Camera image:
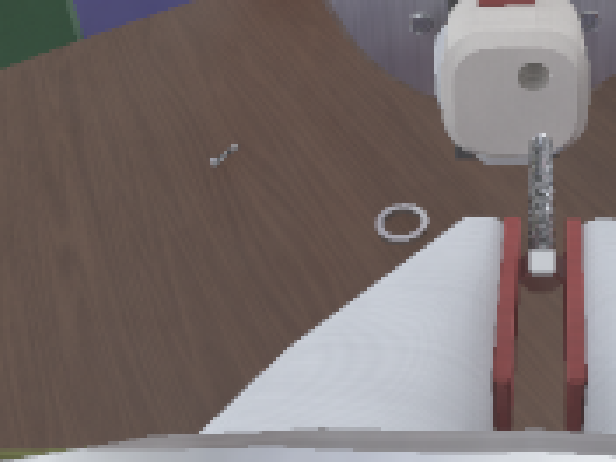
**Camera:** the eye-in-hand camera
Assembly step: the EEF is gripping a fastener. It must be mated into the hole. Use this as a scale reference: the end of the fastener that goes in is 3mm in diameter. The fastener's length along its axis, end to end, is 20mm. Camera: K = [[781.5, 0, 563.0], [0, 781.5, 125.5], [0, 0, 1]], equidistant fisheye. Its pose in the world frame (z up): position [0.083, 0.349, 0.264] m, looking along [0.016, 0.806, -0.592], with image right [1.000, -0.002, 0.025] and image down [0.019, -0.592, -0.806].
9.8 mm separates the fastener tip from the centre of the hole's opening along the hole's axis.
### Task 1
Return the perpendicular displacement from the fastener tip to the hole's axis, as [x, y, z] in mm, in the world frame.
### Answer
[-0.5, 0.2, 3.9]

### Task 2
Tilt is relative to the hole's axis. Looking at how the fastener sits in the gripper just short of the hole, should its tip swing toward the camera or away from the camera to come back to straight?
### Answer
Its tip should swing 17° away from the camera.

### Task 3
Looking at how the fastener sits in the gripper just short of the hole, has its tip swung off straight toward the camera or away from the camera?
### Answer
Its tip has swung 17° toward the camera.

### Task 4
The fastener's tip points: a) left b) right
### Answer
b

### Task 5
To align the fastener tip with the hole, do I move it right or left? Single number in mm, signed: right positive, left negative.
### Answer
-0.2

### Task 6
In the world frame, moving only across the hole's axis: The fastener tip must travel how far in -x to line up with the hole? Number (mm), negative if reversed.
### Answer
0.5

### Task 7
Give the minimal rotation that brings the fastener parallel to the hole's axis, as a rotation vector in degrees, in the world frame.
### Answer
[-17, -1, 3]

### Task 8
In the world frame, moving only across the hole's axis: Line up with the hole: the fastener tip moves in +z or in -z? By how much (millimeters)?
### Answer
+z, 3.9 mm

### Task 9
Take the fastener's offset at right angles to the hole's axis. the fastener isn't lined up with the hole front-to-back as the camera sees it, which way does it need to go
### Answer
forward, toward the camera

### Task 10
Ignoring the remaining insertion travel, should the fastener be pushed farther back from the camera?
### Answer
No.

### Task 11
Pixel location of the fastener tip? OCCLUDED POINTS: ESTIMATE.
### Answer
(541, 141)

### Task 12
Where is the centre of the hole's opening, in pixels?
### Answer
(533, 76)

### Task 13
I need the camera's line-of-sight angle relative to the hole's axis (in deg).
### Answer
29°

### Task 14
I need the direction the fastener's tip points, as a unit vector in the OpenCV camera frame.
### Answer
[-0.02, -0.76, 0.65]

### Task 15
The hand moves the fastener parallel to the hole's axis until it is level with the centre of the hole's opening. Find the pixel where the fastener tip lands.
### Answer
(537, 101)

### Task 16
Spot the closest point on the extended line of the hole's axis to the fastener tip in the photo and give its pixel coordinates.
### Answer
(537, 115)
